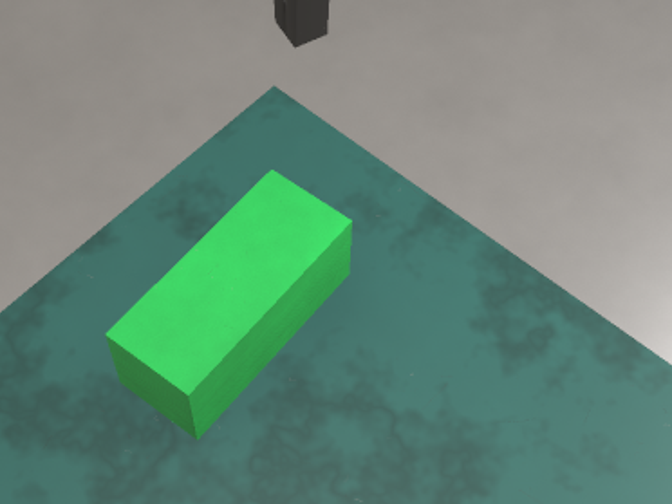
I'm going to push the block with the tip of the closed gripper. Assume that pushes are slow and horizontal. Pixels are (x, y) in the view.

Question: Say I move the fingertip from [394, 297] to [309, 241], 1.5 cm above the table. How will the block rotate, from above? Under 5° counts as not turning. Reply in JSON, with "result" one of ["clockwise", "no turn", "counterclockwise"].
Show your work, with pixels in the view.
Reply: In the view, it goes mostly left.
The center of mass is at [235, 302]. Projected to the push's height, it's at [236, 311].
The push's line passes above the center of mass.
Pushing left, above the center of mass, turns it counterclockwise.
Answer: {"result": "counterclockwise"}
